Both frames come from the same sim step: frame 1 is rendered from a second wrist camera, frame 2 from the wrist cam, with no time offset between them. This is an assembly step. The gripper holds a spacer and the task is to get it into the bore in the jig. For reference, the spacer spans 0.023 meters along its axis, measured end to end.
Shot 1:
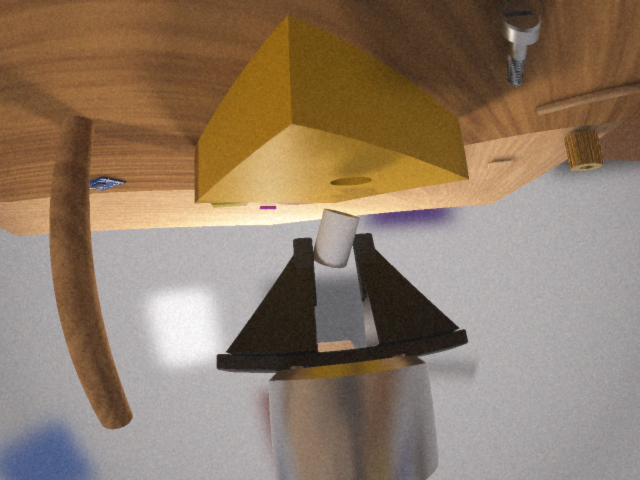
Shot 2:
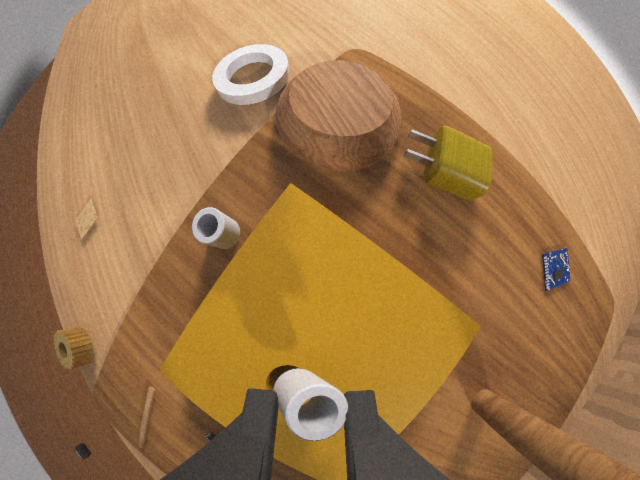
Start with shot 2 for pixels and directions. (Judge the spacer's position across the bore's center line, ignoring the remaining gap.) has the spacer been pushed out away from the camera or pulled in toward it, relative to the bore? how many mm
pulled in toward the camera, 5.2 mm
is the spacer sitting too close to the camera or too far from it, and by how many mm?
too close to the camera, 5.2 mm
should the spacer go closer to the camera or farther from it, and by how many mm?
farther from the camera, 5.2 mm
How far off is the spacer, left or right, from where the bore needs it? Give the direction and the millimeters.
3.5 mm right
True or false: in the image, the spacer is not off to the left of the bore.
True
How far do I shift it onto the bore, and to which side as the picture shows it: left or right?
3.5 mm to the left
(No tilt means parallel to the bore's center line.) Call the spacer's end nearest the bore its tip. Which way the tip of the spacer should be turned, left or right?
It should be turned to the right.
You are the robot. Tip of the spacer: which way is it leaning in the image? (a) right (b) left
b
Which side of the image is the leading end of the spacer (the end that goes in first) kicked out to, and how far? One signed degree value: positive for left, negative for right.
15°
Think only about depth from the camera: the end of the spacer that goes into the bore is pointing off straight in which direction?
Away from the camera
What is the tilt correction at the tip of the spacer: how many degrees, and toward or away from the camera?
15° toward the camera
